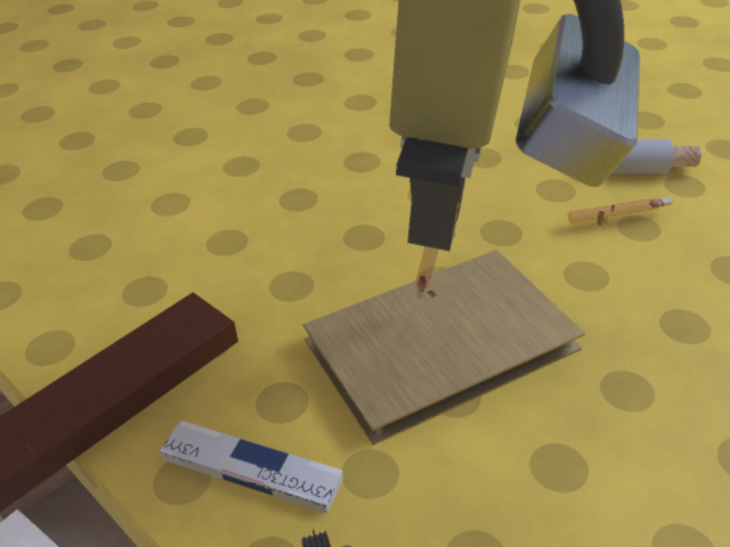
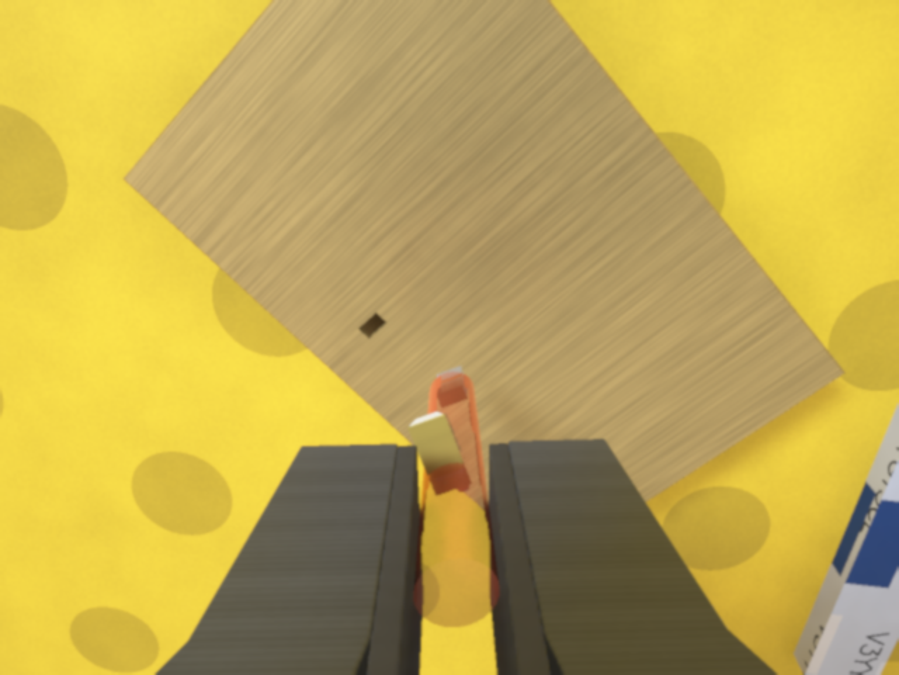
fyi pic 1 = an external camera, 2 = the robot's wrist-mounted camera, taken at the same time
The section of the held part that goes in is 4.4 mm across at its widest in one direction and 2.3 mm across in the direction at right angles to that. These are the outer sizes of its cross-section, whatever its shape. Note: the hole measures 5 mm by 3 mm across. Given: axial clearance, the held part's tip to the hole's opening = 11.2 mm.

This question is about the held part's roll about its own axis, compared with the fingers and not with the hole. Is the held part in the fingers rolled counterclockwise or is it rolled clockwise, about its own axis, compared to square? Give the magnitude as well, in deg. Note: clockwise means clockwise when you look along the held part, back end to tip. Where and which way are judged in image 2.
Counterclockwise, 19°

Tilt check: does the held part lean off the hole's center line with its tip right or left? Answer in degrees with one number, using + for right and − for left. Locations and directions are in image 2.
-1

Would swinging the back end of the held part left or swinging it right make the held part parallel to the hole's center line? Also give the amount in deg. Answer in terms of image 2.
Left, 1°

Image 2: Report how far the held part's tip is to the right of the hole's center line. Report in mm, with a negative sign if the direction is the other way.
16.1

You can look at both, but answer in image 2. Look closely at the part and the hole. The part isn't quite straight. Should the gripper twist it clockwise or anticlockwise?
anticlockwise

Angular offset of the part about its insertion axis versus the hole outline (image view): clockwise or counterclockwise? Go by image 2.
clockwise

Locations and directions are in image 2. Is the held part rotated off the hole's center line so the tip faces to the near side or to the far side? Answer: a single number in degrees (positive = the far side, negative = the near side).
11

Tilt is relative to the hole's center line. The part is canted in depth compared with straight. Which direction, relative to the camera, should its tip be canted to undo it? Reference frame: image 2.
Toward the camera
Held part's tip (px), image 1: (418, 297)
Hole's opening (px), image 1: (431, 293)
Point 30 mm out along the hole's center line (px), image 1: (433, 248)
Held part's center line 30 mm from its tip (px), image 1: (429, 255)
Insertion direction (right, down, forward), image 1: [0.03, 0.75, 0.66]
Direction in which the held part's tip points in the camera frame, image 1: [-0.12, 0.67, 0.73]
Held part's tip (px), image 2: (451, 372)
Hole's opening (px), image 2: (372, 325)
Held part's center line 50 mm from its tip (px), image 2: (454, 510)
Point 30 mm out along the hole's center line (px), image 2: (340, 403)
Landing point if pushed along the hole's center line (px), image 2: (454, 346)
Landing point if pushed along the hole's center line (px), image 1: (417, 313)

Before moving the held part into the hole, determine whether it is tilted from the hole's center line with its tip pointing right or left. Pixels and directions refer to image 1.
Left

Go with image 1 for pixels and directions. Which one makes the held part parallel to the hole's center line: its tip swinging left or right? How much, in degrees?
Right, 9°
